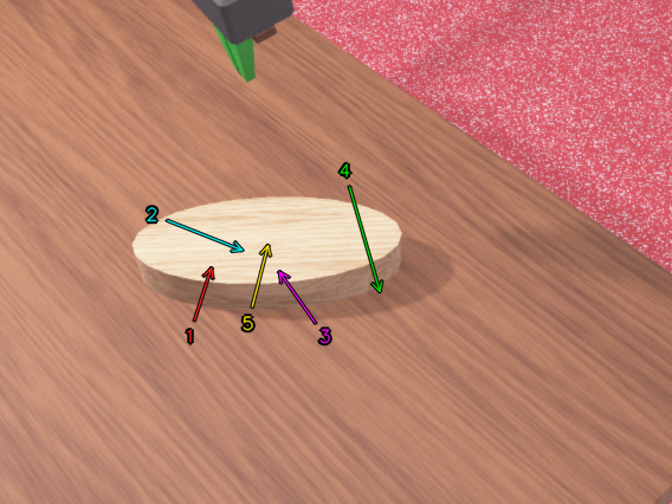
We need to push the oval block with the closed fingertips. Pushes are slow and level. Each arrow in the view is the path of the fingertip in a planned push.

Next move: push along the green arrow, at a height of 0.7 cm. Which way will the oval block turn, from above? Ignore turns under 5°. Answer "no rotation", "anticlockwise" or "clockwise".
clockwise
